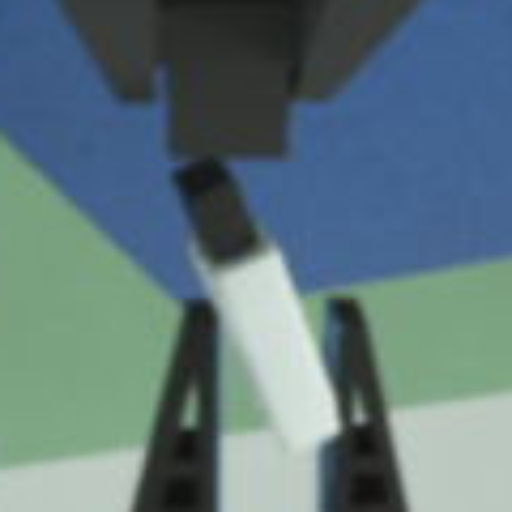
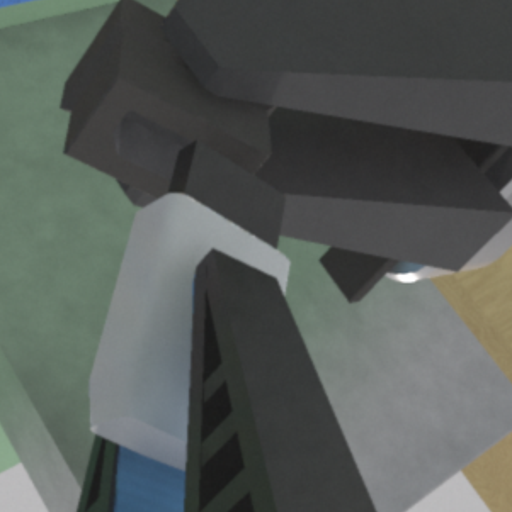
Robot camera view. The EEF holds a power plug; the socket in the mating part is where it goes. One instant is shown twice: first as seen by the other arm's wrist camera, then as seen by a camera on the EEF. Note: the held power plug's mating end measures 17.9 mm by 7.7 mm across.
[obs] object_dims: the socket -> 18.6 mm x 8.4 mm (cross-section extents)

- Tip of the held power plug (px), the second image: (227, 175)
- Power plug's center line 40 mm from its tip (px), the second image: (173, 424)
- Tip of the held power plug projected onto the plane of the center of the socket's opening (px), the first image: (201, 152)
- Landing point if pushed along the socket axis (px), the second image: (226, 162)
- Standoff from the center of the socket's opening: 3.5 mm
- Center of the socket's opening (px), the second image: (167, 154)
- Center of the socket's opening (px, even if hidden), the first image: (222, 137)
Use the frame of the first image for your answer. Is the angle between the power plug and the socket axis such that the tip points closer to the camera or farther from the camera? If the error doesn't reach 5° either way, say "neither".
neither
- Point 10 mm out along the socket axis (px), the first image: (222, 200)
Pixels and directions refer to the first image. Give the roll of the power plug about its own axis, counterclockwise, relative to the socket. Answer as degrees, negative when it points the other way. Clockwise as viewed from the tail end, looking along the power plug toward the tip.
-8
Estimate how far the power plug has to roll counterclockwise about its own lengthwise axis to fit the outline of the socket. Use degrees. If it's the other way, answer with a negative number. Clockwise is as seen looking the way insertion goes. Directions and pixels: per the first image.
8
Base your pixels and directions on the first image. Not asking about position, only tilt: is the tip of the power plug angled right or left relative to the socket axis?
Left
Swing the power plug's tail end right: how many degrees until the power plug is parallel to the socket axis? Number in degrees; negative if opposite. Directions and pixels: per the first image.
-21
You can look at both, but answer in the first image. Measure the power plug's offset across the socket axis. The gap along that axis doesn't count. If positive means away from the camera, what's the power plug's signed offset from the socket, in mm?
-8.7 mm
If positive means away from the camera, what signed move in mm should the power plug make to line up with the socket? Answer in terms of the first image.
+8.7 mm
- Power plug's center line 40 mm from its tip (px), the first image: (291, 399)
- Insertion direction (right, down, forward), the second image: [-0.04, -0.56, 0.83]
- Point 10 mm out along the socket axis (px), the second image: (166, 194)
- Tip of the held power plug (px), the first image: (201, 174)
